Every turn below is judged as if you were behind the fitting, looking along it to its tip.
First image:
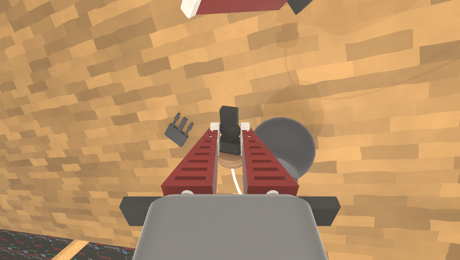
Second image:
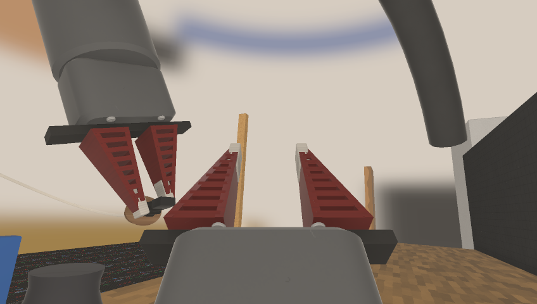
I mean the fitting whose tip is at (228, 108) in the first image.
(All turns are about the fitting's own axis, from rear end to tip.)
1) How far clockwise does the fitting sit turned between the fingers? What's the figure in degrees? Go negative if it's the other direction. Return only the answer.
-18.8
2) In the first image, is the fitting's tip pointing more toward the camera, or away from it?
toward
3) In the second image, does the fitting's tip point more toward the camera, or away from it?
toward
